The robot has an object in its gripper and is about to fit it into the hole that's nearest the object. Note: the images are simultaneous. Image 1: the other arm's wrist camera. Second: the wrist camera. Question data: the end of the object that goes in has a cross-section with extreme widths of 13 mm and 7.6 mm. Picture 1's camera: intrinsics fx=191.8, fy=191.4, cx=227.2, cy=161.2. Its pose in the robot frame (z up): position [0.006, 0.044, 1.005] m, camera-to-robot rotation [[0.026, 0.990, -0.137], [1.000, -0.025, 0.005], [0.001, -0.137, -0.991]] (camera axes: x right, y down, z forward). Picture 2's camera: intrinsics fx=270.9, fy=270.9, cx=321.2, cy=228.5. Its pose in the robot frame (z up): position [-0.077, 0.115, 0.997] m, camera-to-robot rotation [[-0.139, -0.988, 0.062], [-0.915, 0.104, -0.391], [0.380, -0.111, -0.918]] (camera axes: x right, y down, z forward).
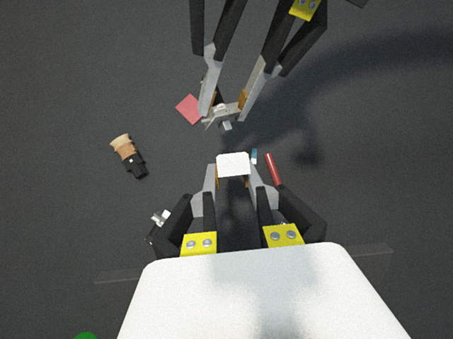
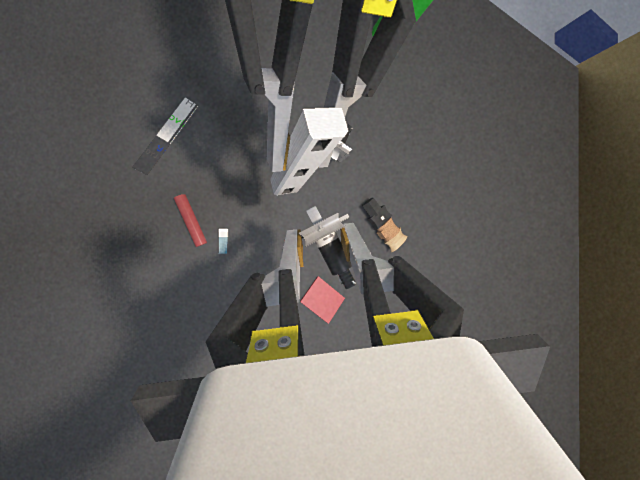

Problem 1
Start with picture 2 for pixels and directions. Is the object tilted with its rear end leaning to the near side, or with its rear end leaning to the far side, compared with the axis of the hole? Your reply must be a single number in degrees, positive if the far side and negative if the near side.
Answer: 6.0

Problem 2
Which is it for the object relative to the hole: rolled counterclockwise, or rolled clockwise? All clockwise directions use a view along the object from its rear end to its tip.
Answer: Counterclockwise

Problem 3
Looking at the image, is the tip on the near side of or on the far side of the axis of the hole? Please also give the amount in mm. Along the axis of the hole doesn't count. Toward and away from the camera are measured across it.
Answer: Hard to tell from this view: probably between 7.0 mm to the near side and 3.0 mm to the far side. I'd look again from closer, or from another side.

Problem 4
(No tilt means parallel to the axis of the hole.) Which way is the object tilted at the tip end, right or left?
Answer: Left

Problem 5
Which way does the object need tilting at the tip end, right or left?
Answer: Right
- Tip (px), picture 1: (226, 131)
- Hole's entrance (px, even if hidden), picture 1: (230, 159)
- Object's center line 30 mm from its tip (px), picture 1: (216, 104)
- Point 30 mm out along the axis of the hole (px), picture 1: (226, 129)
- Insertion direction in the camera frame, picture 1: [0.12, 0.99, -0.06]
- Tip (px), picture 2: (310, 209)
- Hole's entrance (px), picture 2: (301, 172)
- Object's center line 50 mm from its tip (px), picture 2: (343, 271)
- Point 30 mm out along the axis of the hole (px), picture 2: (311, 212)
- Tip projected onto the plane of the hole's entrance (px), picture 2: (301, 172)
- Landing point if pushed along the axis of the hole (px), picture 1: (230, 159)
